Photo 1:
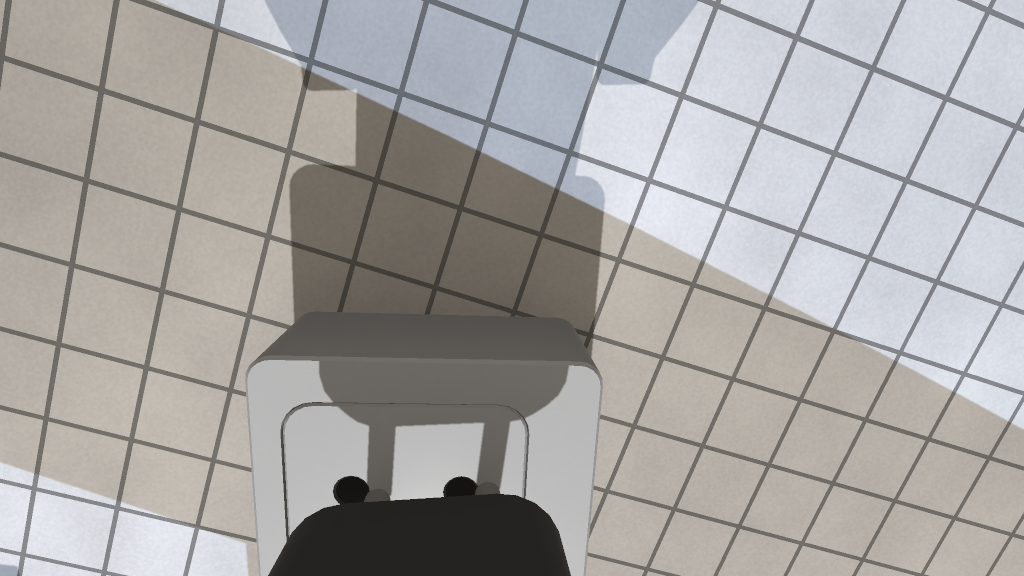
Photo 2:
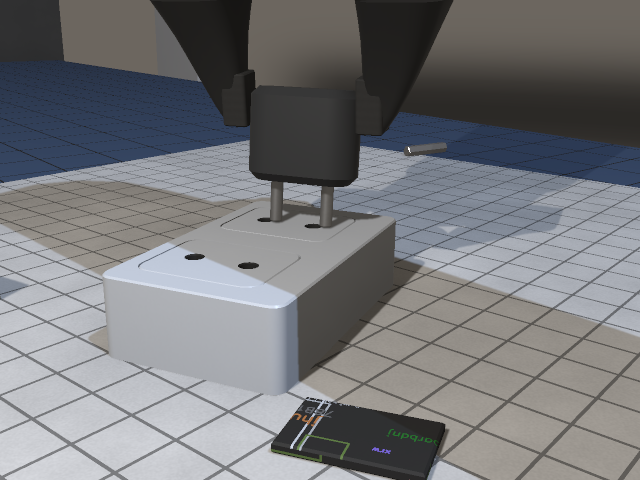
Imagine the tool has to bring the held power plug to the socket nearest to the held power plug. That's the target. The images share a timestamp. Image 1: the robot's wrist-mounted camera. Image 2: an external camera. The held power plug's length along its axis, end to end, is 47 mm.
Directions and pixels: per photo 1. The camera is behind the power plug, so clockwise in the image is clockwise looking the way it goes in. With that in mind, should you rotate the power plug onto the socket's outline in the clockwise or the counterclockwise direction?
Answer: Rotate it in the clockwise direction.
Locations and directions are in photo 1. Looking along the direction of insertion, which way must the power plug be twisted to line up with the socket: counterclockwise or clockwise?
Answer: clockwise
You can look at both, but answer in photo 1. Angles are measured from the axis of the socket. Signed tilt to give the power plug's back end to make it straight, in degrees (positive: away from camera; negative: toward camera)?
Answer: +6°
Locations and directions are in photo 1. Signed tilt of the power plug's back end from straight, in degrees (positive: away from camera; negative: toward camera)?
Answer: -6°
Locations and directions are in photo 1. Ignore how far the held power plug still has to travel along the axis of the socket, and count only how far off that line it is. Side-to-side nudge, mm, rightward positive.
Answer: -4.7 mm
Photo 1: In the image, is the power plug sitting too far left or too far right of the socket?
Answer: Right
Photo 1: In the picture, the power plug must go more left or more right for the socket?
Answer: More left
